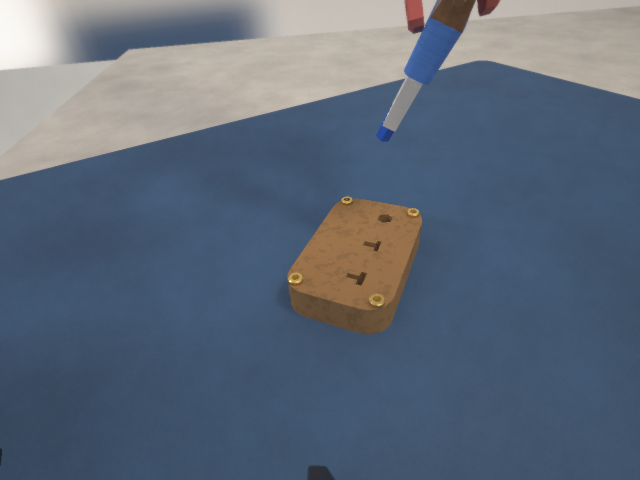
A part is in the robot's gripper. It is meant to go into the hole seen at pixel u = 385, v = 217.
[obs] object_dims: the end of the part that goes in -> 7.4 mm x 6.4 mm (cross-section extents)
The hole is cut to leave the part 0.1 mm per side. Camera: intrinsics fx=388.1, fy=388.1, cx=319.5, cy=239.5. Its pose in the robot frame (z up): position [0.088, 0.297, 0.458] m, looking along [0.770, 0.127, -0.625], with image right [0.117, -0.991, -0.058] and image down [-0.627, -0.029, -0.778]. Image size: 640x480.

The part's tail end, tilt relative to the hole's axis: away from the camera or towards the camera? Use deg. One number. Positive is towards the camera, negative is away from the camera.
22

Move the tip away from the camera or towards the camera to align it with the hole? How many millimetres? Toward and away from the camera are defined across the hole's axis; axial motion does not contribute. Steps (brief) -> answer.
Tip at (383, 136), hole at (385, 217)
Gap along the axis ≈ 38.0 mm
Pushed straight in, it lands at (379, 205)
Its miss has a component of 12.2 px away from the camera
Scale that way ≈ 1.12 px/mm
Offset = 12.2 / 1.12 = 10.9 mm
Answer: towards, 10.9 mm

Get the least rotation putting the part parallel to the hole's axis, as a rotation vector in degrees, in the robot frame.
[-19, 22, 0]

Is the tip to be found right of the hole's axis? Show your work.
Tip at (383, 136), hole at (385, 217)
Gap along the axis ≈ 38.0 mm
Pushed straight in, it lands at (379, 205)
Its miss has a component of 5.8 px left
Scale that way ≈ 1.99 px/mm
Offset = 5.8 / 1.99 = 2.9 mm
Answer: no

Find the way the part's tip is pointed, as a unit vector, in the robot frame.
[0.37, 0.33, -0.87]

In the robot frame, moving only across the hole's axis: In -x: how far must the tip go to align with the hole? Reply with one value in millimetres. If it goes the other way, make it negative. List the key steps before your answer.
Move right ≈ 2.9 mm, along [-0.04, -1.00, 0.00]
Move away from the camera ≈ -10.9 mm, along [1.00, -0.04, 0.00]
x: 2.9 × -0.04 + -10.9 × 1.0 = -11.0 mm
Answer: 11.0

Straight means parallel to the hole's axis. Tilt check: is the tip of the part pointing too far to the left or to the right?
left

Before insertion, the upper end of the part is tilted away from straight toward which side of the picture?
Right

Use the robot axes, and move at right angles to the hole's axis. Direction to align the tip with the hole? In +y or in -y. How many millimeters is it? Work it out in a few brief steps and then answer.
Move right ≈ 2.9 mm, along [-0.04, -1.00, 0.00]
Move away from the camera ≈ -10.9 mm, along [1.00, -0.04, 0.00]
y: 2.9 × -1.0 + -10.9 × -0.04 = -2.5 mm
Answer: -y, 2.5 mm

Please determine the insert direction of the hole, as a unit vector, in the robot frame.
[0.00, 0.00, -1.00]
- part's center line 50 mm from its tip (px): (436, 39)
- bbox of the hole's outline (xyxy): [377, 213, 392, 222]
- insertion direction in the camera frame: [0.06, 0.78, 0.63]
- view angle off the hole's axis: 54 deg
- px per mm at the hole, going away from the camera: 1.2
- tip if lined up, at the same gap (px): (389, 146)
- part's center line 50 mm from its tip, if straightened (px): (388, 11)
